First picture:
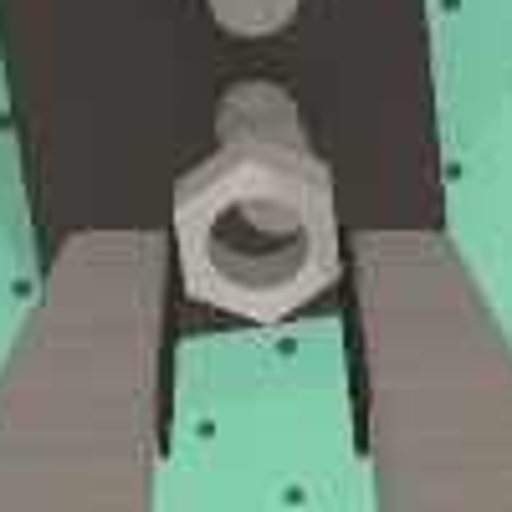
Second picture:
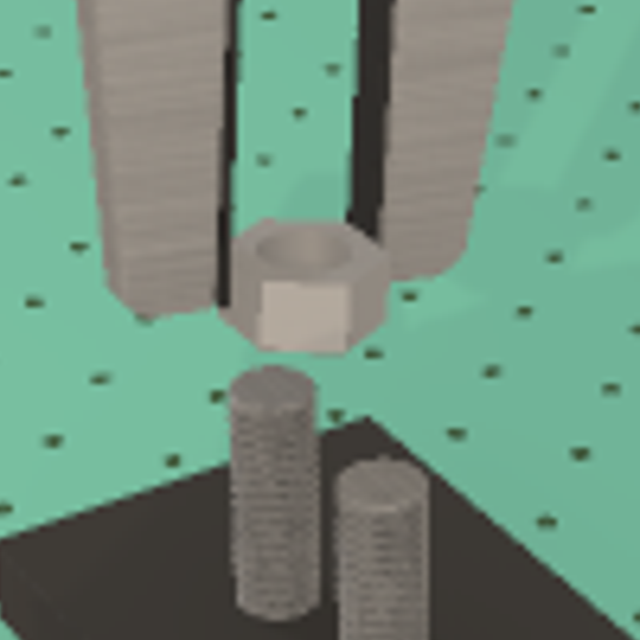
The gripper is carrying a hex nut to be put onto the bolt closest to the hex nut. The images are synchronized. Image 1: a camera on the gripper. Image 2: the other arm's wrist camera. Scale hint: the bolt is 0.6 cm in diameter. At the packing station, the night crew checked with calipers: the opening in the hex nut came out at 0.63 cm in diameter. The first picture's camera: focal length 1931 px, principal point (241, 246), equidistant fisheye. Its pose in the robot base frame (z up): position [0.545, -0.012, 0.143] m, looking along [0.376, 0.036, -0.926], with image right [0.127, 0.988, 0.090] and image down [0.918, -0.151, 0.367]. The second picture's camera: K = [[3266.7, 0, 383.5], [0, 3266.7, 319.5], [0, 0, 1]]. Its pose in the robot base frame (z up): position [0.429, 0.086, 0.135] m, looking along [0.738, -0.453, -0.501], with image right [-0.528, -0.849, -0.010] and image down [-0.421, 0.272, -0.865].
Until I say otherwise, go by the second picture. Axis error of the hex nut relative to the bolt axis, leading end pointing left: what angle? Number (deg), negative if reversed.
4.0
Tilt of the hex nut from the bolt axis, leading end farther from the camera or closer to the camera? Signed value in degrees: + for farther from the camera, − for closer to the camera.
-3.7
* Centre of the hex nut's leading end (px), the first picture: (257, 212)
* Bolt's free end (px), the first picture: (280, 194)
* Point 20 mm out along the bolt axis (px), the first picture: (318, 315)
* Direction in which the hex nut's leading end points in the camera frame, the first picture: [0.00, -0.40, 0.92]
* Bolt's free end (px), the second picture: (271, 386)
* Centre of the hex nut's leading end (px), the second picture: (301, 322)
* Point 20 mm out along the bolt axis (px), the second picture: (263, 114)
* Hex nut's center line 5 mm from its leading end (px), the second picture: (305, 252)
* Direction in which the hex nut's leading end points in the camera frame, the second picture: [-0.06, 0.90, 0.44]
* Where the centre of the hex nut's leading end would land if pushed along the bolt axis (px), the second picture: (303, 384)
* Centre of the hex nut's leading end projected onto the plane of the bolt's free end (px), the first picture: (250, 186)
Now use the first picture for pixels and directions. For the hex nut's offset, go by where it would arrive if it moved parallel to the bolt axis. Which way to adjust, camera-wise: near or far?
Far.
